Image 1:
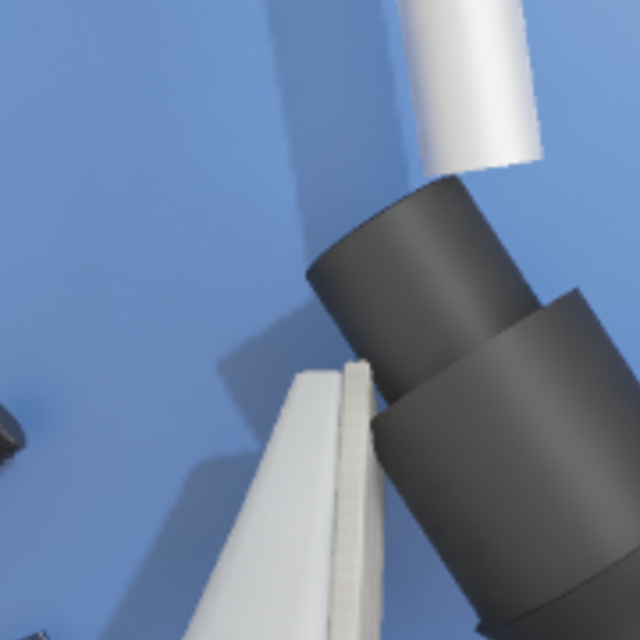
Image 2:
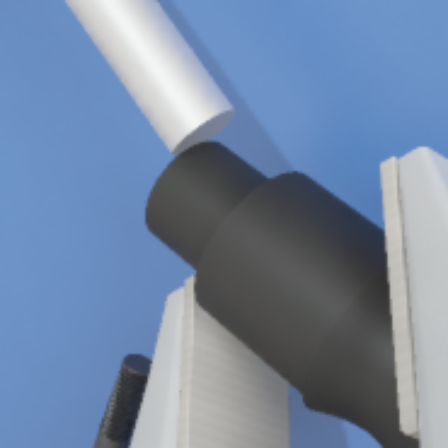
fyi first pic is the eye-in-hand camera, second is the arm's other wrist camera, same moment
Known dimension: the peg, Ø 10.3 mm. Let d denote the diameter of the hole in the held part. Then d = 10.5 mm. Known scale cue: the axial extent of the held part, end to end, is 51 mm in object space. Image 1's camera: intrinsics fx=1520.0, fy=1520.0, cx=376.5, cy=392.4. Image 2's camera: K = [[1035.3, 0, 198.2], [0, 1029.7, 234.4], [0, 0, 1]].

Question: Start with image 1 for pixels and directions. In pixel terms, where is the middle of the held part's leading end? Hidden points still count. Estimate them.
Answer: (380, 225)
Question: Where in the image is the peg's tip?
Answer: (483, 168)
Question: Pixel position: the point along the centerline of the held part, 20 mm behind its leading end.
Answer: (504, 416)
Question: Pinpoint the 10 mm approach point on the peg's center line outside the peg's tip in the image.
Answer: (500, 283)
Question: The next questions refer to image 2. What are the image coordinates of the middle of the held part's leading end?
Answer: (186, 188)
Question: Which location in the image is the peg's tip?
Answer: (204, 133)
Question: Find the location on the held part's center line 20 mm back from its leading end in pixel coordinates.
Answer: (288, 268)
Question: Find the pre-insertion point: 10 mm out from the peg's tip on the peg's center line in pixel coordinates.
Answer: (246, 192)
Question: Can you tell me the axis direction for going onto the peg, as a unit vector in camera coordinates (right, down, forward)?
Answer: [-0.56, -0.81, 0.14]
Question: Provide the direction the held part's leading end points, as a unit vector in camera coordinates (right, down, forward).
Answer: [-0.68, -0.55, 0.48]
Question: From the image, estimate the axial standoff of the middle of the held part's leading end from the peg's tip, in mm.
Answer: 3.5
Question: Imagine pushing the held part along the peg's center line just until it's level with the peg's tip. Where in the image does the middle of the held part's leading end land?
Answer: (173, 169)
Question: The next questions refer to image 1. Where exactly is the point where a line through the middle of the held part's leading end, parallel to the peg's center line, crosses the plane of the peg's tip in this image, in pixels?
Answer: (374, 185)
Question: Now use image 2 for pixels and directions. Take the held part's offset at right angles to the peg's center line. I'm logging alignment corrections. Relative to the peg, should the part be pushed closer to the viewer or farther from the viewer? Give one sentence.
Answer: It should be pushed closer to the viewer.
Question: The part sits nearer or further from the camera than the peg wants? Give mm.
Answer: Further, 7.6 mm.
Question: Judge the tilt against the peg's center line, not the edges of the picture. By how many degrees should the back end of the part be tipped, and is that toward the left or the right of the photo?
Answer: 15°, toward the left.
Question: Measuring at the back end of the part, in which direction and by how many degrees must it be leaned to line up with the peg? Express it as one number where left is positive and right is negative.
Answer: +15°
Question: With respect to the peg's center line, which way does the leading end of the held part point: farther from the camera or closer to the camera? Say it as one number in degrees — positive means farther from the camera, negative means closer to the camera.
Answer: 21
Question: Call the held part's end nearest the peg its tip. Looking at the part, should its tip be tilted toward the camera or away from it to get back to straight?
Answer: toward
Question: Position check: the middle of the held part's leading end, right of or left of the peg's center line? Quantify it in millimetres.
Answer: 6.3 mm left
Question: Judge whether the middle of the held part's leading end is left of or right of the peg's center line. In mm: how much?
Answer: 6.3 mm left
